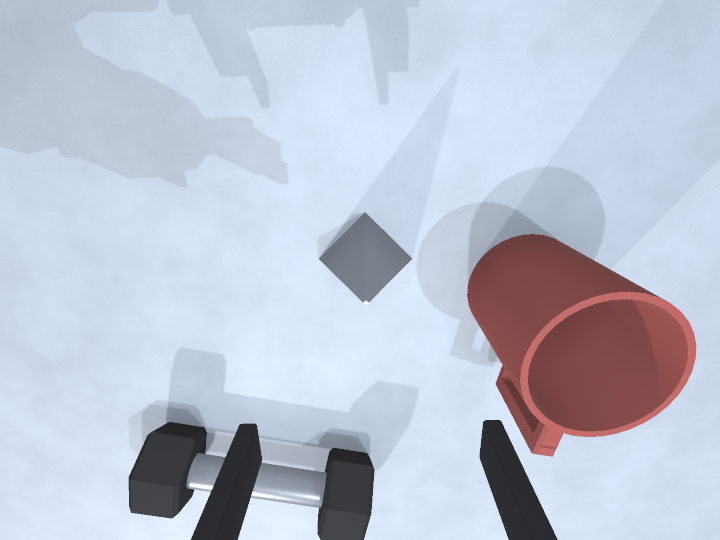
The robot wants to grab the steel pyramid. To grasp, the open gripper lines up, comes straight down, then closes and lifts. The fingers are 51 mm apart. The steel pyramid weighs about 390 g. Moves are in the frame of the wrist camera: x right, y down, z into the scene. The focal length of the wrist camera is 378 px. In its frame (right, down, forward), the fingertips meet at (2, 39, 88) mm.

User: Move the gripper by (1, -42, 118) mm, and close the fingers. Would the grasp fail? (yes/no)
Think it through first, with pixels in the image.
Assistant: Open fingertips: (319, 266) and (412, 264)
Their height above the table: 49 mm
Way in: clear.
The fingers overlap it by 8 mm from their tips.
They meet a corner or a slope.
That's too steep for friction to hold.
Answer: yes

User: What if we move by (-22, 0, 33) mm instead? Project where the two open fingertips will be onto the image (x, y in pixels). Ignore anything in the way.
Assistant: (218, 393) and (376, 390)

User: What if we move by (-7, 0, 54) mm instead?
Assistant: (281, 375) and (416, 372)

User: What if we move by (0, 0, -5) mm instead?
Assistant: (254, 450) and (487, 447)

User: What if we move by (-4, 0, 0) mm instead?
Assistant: (243, 439) and (462, 436)

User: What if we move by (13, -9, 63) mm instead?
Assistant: (333, 345) and (461, 343)

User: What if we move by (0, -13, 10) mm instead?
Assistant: (271, 373) and (467, 369)
